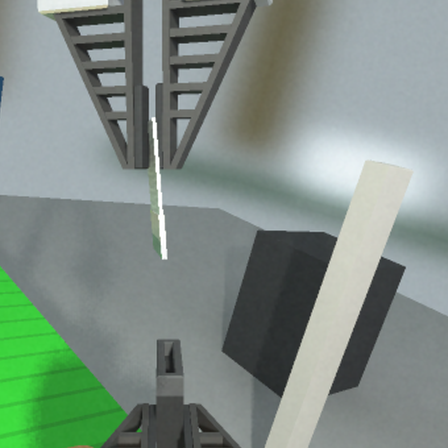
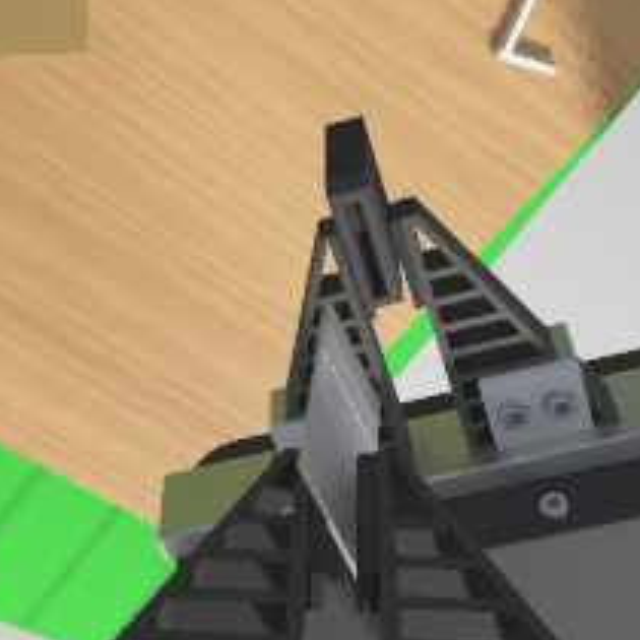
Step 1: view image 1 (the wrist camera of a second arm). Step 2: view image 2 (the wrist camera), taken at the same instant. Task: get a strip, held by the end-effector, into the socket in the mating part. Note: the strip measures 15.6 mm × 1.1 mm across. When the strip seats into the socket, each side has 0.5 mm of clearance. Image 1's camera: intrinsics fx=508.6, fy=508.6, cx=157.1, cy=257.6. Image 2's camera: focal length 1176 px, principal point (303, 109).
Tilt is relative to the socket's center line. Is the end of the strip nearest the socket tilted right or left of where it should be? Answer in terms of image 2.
right
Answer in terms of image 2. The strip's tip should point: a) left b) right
a
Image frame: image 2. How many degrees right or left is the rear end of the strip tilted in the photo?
5° left.
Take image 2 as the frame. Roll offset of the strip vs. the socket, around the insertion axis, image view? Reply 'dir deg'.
ccw 8
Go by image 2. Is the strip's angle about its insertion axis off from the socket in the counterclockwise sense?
Yes.
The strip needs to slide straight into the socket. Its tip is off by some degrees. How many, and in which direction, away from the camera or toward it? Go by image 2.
4 degrees, away from the camera.
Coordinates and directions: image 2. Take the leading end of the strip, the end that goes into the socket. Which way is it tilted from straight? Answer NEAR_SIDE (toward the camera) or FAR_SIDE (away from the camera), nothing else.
FAR_SIDE
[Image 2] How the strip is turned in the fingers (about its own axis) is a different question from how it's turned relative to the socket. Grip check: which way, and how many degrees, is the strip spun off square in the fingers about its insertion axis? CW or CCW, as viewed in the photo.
CCW 26°
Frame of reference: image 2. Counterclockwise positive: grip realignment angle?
-26°
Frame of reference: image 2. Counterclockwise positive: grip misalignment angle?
+26°
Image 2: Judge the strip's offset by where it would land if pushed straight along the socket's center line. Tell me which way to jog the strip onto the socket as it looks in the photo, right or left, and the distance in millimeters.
Right, 2.7 millimeters
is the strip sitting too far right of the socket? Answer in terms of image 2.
no
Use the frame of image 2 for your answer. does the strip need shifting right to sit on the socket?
yes
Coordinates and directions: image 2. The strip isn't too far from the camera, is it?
No, it isn't.
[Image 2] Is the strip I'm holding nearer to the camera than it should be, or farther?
It's nearer than it should be.
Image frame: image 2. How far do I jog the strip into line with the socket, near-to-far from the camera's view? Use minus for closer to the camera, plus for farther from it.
+1.1 mm
